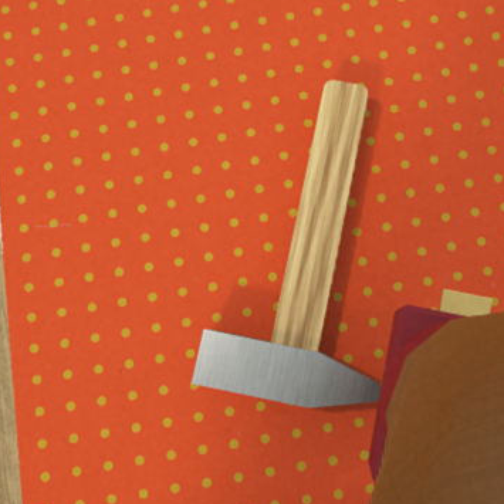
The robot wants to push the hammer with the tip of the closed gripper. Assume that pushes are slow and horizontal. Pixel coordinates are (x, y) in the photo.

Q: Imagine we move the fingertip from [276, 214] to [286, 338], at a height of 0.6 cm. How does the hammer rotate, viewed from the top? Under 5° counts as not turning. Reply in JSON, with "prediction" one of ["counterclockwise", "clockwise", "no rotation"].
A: {"prediction": "clockwise"}
